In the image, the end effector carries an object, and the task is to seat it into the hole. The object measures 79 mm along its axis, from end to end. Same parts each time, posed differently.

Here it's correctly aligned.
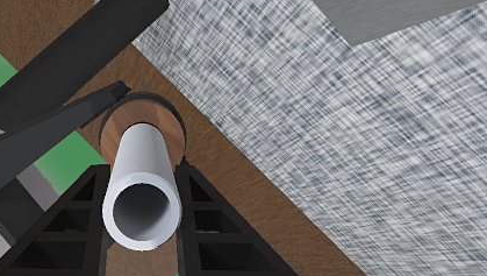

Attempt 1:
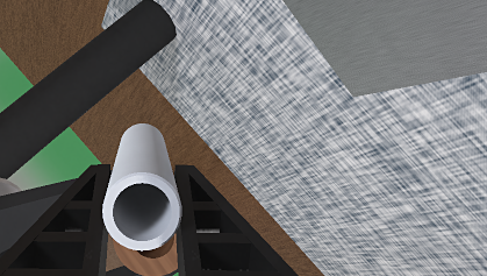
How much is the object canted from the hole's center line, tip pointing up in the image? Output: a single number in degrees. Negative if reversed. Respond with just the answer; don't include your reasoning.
0.0
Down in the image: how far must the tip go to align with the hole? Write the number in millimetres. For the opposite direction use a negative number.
30
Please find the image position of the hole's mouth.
[152, 237]
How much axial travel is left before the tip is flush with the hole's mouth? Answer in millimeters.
10 mm

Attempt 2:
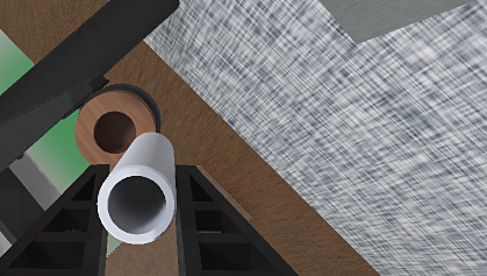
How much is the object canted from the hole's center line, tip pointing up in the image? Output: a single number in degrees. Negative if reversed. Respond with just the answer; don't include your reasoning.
-2.6
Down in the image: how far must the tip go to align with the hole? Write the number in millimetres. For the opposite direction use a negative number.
-5
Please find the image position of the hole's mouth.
[114, 132]
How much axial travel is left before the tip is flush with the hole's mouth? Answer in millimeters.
Can't tell exactly from nearly end-on: about 0 to 16 mm. A side view would help.

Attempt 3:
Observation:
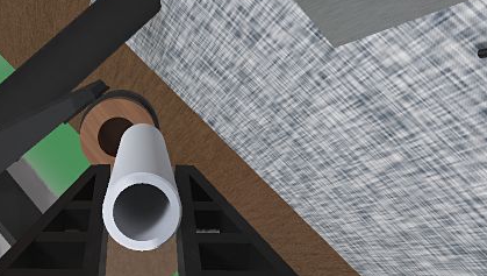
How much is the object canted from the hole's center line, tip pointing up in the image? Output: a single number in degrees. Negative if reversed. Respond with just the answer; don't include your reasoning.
0.0
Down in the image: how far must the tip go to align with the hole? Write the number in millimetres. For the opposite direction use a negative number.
0
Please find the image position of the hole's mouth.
[117, 137]
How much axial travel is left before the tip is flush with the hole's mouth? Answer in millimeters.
Can't tell exactly from nearly end-on: about 6 to 27 mm. A side view would help.

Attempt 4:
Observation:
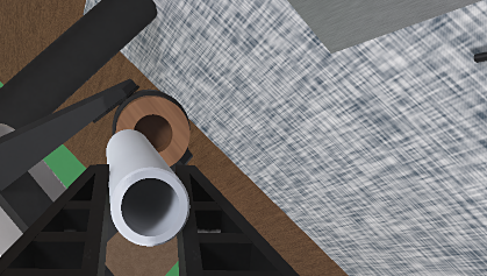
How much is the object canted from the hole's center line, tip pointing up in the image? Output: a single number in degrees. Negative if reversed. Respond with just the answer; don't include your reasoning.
-1.0
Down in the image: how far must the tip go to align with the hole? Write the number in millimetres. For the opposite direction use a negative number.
-2
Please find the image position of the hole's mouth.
[152, 134]
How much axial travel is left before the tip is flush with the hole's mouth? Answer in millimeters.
Can't tell exactly from nearly end-on: about 12 to 34 mm. A side view would help.

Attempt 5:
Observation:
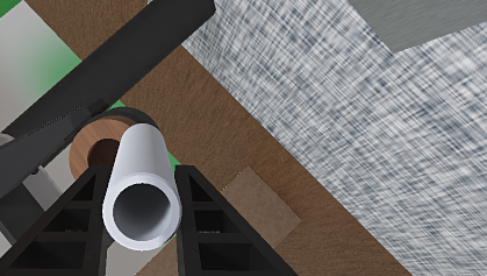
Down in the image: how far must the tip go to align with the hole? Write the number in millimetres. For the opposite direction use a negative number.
6
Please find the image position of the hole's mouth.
[108, 159]
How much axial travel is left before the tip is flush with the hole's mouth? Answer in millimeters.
Can't tell exactly from nearly end-on: about 0 to 15 mm. A side view would help.

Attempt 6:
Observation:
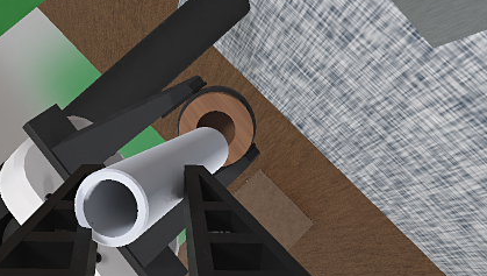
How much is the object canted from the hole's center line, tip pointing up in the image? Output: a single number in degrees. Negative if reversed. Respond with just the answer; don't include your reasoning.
-0.4
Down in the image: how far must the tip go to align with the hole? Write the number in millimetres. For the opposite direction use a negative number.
-2
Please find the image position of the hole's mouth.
[215, 130]
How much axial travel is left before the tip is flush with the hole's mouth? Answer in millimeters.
Can't tell exactly from nearly end-on: about 16 to 38 mm. A side view would help.
